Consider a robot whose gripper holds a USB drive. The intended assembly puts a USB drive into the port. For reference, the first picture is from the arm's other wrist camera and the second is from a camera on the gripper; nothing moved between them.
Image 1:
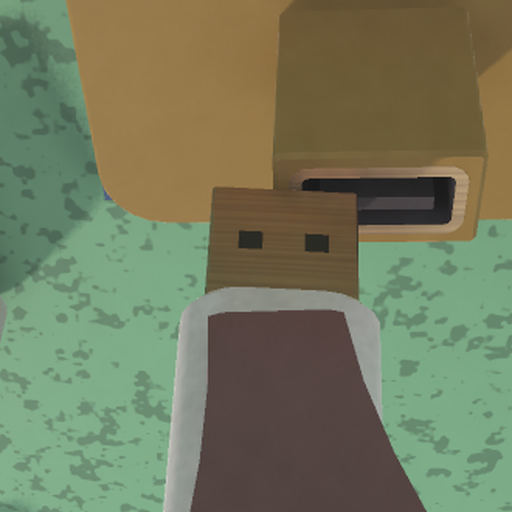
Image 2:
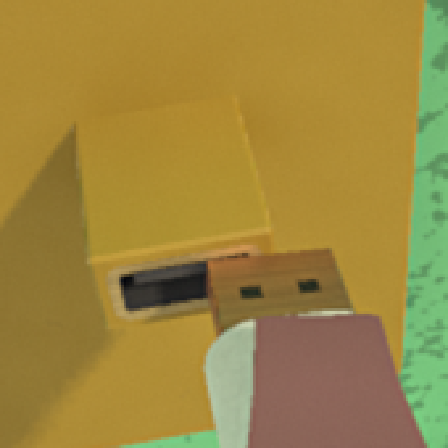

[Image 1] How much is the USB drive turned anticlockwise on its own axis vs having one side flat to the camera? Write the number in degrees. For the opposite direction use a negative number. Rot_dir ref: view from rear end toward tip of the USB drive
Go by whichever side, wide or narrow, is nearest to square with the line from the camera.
-2
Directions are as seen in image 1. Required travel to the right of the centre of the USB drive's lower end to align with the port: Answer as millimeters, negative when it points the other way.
7.8
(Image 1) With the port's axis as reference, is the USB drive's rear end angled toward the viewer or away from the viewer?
Away
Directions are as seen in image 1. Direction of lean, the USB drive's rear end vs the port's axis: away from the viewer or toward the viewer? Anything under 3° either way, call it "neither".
Away
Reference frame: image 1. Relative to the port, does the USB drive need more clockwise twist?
No.
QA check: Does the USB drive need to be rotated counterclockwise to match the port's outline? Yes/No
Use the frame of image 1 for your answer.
Yes
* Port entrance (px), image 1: (377, 201)
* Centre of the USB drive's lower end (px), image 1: (283, 206)
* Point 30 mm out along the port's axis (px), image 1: (390, 498)
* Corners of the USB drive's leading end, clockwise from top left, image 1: (212, 184), (358, 191), (351, 227), (212, 220)
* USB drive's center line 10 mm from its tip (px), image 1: (280, 301)
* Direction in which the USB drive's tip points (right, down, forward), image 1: [0.05, -0.86, 0.51]
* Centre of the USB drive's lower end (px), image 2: (268, 272)
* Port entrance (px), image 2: (187, 282)
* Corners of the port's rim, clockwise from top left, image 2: (116, 275), (250, 251), (254, 290), (126, 312)
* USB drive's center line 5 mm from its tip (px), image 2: (278, 304)
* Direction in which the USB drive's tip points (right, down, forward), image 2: [-0.17, -0.69, 0.70]
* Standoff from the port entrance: 0.5 mm
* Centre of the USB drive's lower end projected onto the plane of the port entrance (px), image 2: (268, 268)
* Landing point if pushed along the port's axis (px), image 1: (283, 202)
